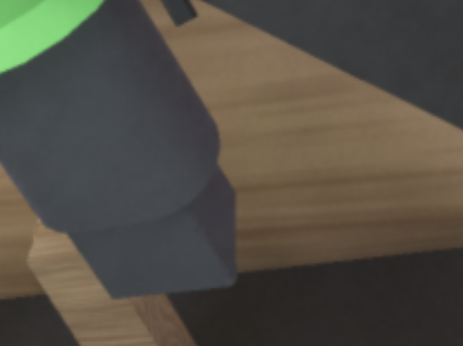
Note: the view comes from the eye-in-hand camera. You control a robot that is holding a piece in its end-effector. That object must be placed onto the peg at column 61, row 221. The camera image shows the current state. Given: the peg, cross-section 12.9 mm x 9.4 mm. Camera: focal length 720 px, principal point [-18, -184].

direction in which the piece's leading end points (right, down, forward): [0.52, 0.83, 0.19]

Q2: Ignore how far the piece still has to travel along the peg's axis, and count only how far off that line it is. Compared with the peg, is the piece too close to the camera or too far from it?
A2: Too close

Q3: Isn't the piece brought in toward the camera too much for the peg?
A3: Yes
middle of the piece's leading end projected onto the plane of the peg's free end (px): [178, 249]
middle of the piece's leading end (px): [174, 243]

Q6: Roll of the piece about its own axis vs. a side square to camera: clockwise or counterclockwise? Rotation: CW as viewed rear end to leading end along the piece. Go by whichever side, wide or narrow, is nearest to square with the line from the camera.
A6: clockwise
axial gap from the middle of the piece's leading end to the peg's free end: 1.1 mm

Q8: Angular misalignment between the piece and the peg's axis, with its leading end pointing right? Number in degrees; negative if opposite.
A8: 2
